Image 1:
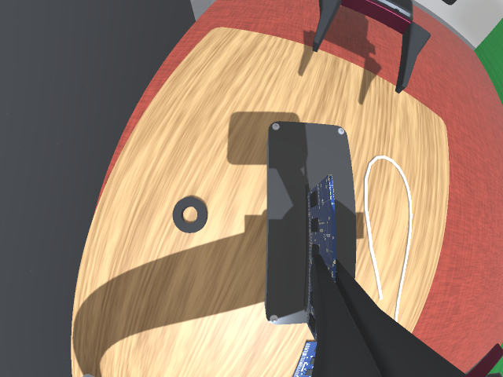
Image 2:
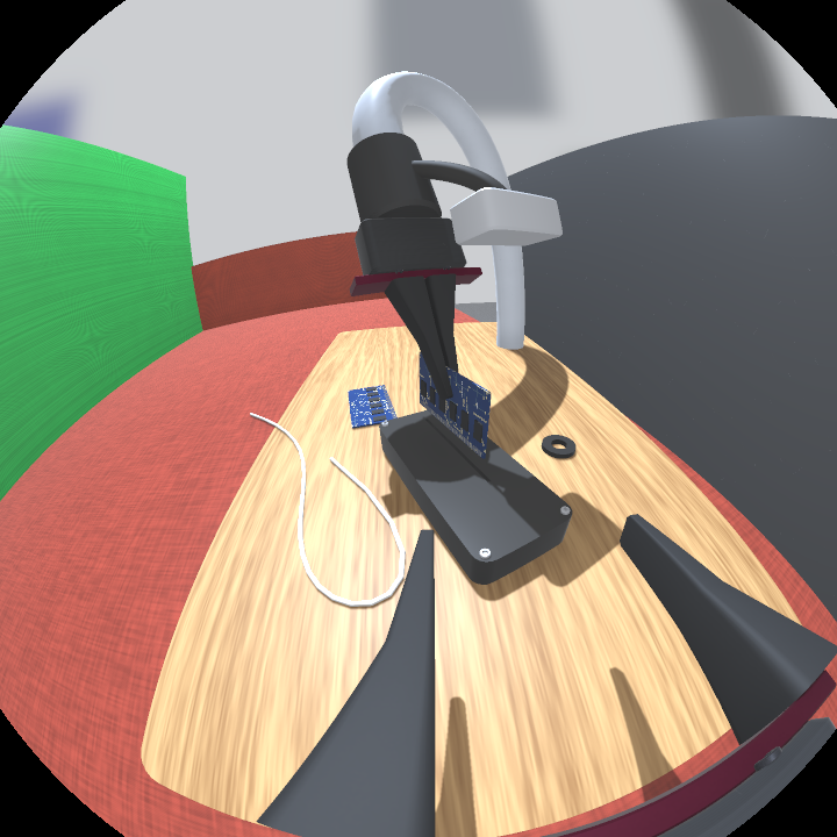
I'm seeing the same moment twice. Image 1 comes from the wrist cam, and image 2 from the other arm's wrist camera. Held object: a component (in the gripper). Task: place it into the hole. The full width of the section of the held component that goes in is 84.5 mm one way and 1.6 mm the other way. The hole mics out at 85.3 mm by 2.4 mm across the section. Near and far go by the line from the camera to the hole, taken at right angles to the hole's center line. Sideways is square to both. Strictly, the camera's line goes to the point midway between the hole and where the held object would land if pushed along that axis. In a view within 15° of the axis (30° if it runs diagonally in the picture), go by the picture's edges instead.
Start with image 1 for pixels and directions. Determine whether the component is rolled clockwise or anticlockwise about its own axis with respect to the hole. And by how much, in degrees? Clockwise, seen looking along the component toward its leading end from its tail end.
1° anticlockwise
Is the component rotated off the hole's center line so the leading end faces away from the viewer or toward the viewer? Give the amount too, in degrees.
2° away
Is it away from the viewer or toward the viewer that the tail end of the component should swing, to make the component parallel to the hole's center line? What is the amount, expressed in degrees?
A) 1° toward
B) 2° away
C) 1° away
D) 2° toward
B
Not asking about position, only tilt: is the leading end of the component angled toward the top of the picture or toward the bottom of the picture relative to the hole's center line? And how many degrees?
1° up
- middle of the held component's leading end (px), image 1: (310, 261)
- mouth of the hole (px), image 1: (307, 245)
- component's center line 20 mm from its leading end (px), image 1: (319, 266)
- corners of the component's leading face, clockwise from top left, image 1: (307, 196), (310, 196), (309, 320), (306, 320)
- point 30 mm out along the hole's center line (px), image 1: (322, 249)
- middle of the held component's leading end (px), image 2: (448, 427)
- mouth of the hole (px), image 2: (453, 446)
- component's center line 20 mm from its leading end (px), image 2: (448, 400)
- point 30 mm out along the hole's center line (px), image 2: (453, 406)
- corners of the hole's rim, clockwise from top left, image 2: (425, 420), (428, 419), (490, 479), (486, 481)
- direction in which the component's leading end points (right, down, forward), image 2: [0.01, 0.88, 0.47]
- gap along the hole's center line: 10 mm
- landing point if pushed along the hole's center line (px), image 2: (448, 439)
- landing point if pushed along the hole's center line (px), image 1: (306, 259)
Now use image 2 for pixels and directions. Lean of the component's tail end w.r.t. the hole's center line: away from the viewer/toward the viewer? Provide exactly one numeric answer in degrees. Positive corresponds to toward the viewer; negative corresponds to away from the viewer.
-1
